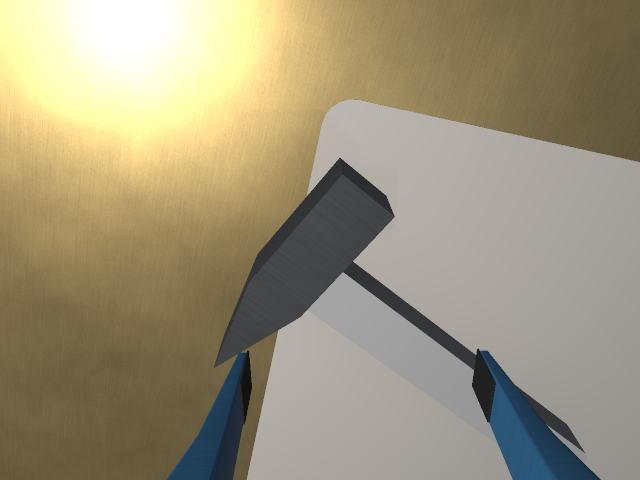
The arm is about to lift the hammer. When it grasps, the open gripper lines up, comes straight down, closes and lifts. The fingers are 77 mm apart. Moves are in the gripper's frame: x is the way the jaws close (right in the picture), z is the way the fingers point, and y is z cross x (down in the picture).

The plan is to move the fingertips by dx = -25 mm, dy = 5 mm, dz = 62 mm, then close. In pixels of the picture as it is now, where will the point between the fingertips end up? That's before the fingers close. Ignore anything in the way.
(296, 293)

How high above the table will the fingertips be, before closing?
37 mm

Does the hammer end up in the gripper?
No.
